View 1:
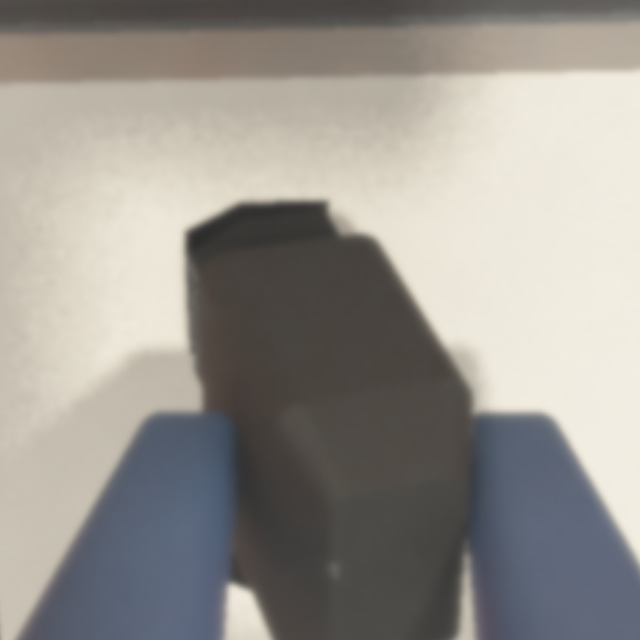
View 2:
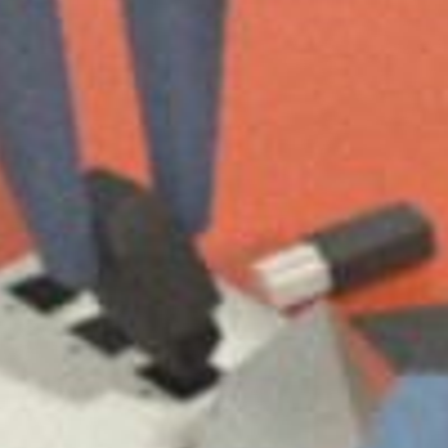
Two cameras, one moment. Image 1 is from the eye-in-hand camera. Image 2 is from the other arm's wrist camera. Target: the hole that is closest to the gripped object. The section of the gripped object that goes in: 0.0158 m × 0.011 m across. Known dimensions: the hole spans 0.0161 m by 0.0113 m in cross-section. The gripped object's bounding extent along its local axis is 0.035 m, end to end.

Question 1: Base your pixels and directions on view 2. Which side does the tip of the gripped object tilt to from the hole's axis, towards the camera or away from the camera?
Away
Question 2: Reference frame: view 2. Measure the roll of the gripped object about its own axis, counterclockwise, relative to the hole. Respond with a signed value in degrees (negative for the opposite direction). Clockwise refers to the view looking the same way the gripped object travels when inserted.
0
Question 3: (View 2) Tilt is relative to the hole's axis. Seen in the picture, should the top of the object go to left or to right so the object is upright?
right
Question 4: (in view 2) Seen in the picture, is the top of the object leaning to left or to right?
left
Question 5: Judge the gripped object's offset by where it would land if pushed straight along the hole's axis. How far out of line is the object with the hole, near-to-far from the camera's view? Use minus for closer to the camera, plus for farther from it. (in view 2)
-2.5 mm
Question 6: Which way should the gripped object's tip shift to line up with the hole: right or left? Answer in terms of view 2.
Left
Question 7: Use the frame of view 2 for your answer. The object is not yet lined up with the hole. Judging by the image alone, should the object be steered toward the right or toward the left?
Toward the left
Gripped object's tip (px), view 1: [257, 301]
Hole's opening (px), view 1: [257, 291]
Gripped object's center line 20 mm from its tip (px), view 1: [330, 444]
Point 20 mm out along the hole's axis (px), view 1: [262, 415]
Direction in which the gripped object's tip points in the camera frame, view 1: [-0.30, -0.60, 0.75]
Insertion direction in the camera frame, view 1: [-0.05, -0.56, 0.83]
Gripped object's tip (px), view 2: [186, 347]
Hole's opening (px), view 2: [183, 374]
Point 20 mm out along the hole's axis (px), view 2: [163, 280]
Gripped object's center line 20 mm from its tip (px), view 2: [137, 261]
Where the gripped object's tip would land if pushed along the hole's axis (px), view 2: [193, 380]
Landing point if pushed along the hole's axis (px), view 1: [256, 260]
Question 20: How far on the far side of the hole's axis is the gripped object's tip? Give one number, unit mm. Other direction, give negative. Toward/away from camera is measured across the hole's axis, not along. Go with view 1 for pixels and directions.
-2.9
